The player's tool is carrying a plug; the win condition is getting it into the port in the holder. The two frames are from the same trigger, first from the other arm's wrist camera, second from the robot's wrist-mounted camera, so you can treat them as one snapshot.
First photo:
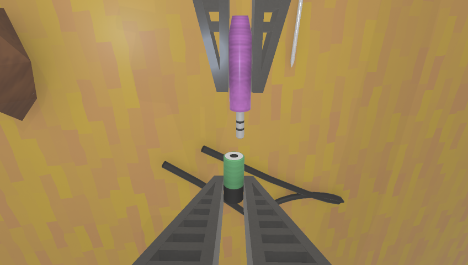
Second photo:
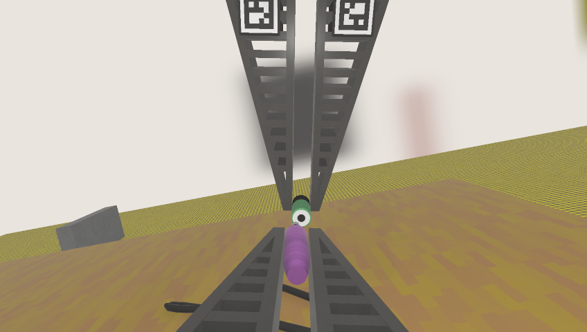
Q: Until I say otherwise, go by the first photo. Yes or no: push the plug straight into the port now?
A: No. Tilt the plug's tail end 4° to the far side, pivoting on its tip. Shift the plug 2.7 mm left. Then guide it straight in.
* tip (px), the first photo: (240, 137)
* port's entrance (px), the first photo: (233, 155)
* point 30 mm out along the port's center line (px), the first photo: (234, 91)
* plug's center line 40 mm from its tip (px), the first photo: (240, 44)
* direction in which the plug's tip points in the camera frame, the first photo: [0.01, 0.90, 0.44]
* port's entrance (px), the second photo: (301, 218)
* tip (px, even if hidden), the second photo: (295, 225)
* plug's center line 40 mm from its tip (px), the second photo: (296, 261)
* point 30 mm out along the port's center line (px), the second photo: (301, 245)
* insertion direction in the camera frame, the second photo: [0.02, -0.19, 0.98]
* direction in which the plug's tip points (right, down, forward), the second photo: [0.00, -0.11, 0.99]
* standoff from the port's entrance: 9.2 mm
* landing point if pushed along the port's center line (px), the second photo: (295, 218)
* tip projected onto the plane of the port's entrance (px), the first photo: (239, 155)
